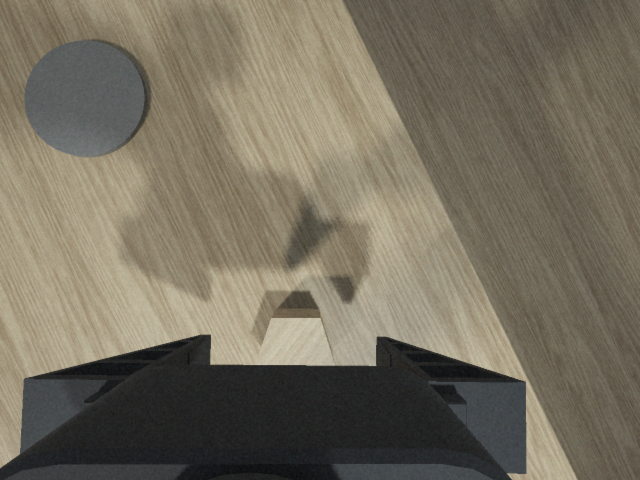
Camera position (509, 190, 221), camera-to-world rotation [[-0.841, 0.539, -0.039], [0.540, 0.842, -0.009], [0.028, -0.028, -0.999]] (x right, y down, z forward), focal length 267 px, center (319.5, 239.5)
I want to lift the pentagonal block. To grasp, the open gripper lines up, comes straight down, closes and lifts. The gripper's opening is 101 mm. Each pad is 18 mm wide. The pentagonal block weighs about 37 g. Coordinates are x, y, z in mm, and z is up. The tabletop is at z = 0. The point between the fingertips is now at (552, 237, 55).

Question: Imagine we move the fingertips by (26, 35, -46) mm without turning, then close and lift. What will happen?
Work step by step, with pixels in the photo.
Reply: Open fingertips: (229, 382) and (358, 383)
Their height above the table: 9 mm
Way in: clear.
The fingers overlap it by 21 mm from their tips.
They only catch its edge, so the first finger pushes it aside.
Answer: A finger catches its edge, and pushes it aside.

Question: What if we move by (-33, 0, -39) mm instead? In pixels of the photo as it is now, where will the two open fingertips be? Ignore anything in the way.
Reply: (268, 305) and (399, 307)

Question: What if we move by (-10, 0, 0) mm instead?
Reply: (224, 340) and (389, 341)

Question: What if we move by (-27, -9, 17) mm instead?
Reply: (232, 319) and (415, 321)

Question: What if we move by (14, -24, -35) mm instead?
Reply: (195, 314) and (331, 316)

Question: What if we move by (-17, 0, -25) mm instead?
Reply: (245, 322) and (388, 323)

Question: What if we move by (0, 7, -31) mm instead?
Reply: (232, 341) and (371, 343)

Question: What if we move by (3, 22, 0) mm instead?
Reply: (226, 382) and (391, 383)

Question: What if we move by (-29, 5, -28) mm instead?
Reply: (264, 317) and (404, 319)
